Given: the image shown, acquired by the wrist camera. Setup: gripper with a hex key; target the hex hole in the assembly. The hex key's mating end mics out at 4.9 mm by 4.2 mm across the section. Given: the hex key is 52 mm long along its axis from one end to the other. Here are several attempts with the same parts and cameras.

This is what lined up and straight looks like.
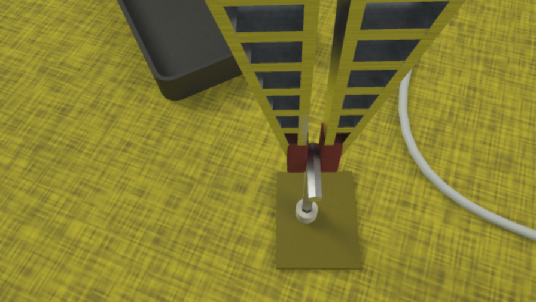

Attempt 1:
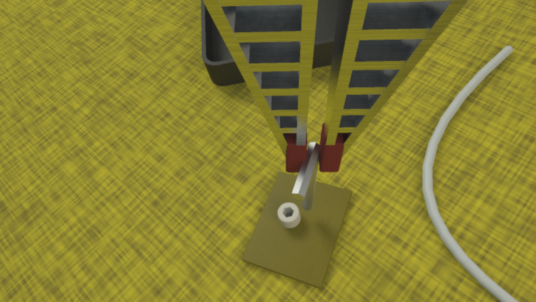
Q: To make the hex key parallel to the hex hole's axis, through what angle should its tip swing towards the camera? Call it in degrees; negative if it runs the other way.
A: 5

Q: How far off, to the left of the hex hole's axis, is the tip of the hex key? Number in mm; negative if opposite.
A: -9.0

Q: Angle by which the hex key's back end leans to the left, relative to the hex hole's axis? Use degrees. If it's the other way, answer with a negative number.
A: -7

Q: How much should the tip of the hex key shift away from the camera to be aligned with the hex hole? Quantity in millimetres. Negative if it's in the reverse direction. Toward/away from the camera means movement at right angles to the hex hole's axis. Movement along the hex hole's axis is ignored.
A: -0.2

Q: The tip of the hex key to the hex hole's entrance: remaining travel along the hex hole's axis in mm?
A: 0.4 mm

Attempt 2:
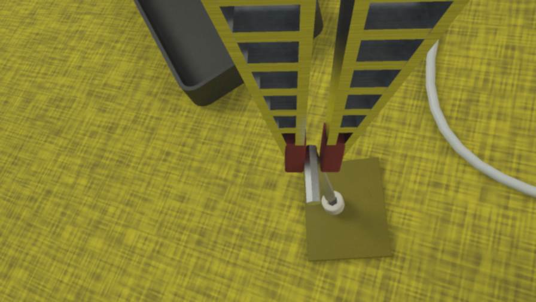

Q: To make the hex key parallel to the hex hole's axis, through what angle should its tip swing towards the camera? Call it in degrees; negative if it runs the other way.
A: 0

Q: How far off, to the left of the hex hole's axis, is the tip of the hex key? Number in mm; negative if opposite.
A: 0.0

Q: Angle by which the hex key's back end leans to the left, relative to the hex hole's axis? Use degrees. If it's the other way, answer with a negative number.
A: 0

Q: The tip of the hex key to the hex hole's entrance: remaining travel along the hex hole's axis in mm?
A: 5.4 mm
